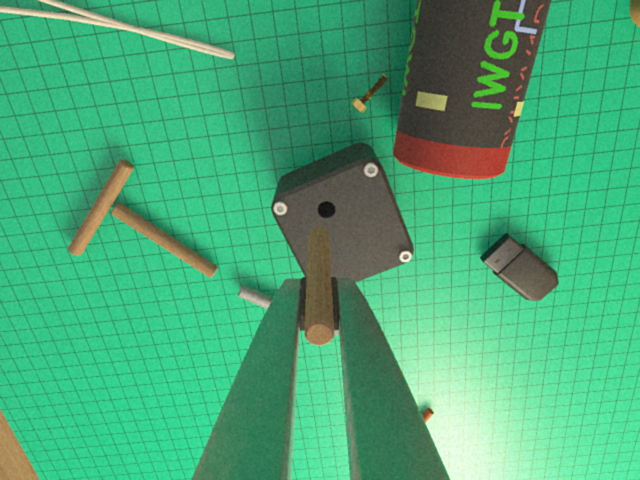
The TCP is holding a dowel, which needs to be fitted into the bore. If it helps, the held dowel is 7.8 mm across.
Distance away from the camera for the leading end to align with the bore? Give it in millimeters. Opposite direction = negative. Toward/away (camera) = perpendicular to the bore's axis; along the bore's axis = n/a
2
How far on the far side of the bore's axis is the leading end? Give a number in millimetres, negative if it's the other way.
-2
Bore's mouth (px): (326, 209)
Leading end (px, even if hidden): (318, 234)
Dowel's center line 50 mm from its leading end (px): (319, 304)
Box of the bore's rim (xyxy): [317, 201, 335, 218]
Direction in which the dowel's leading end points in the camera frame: [-0.01, -0.41, 0.91]
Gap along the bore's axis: 34 mm
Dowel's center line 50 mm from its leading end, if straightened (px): (319, 304)
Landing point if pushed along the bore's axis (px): (318, 205)
